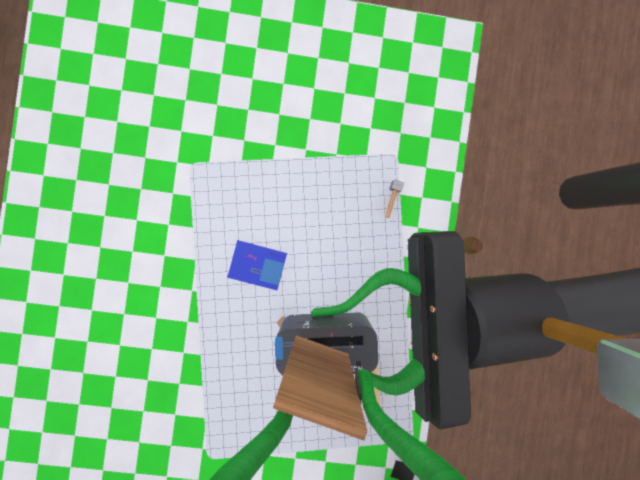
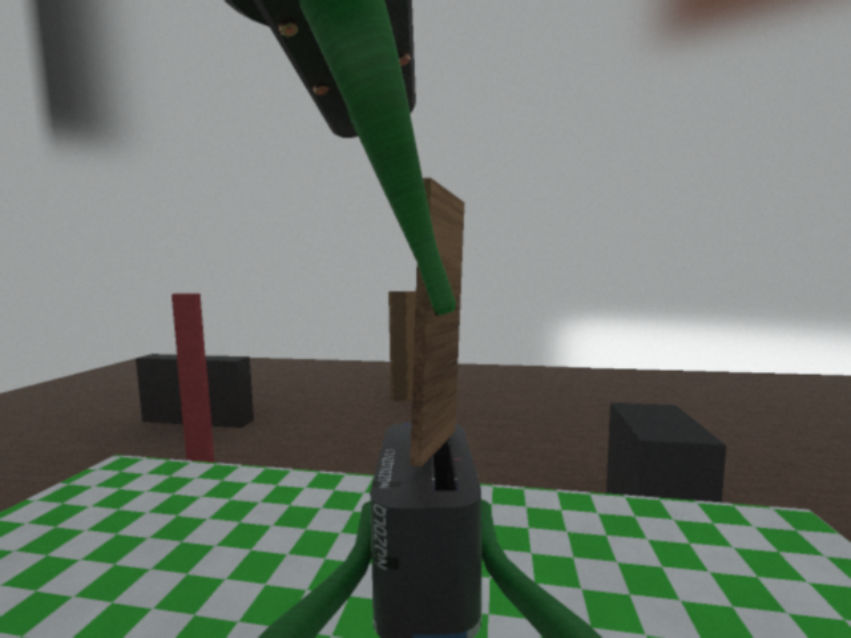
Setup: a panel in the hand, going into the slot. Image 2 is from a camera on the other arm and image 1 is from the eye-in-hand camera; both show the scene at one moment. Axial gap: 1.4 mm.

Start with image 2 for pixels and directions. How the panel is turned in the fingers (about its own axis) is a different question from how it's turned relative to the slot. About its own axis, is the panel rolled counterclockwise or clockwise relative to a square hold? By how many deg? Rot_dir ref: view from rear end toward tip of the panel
Clockwise, 22 deg
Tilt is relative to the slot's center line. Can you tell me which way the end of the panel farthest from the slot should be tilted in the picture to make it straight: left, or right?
Left
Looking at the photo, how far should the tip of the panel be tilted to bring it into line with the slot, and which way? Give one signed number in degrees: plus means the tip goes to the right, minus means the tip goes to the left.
3°
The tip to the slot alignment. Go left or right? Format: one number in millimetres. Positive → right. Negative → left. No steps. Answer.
2.4
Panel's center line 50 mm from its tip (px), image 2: [440, 297]
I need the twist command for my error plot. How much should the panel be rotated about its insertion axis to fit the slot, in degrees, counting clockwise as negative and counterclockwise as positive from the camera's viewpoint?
22°
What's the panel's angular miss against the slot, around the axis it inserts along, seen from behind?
22 degrees clockwise
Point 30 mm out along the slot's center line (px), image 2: [441, 367]
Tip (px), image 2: [435, 446]
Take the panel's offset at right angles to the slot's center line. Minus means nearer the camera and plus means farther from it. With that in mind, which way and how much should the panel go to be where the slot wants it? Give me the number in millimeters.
-8.1 mm
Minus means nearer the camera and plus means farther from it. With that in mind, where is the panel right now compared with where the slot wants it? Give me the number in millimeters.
+8.1 mm
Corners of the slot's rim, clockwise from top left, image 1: [304, 339], [363, 336], [363, 345], [305, 348]
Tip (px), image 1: [321, 347]
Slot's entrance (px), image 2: [442, 461]
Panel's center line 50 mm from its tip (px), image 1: [320, 380]
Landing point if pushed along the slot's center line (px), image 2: [435, 450]
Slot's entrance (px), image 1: [334, 342]
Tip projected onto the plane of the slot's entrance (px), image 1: [321, 346]
